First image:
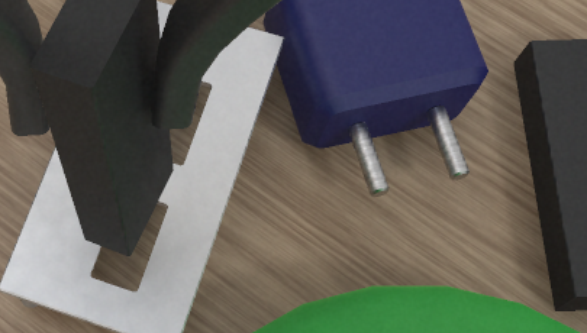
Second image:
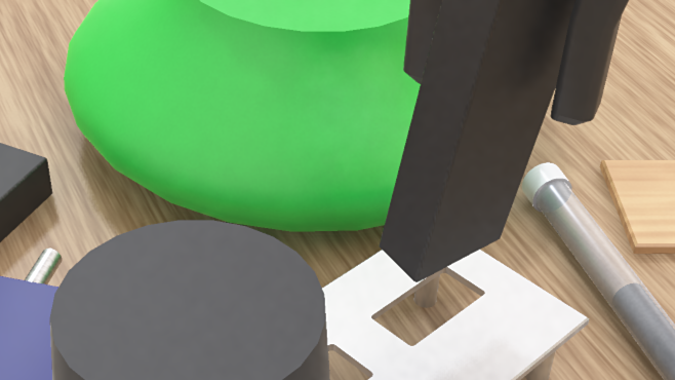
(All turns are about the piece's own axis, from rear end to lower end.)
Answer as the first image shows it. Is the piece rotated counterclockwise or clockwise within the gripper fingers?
clockwise
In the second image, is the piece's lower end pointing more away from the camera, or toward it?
away
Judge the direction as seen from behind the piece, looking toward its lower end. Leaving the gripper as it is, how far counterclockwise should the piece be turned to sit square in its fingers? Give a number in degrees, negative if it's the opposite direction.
28
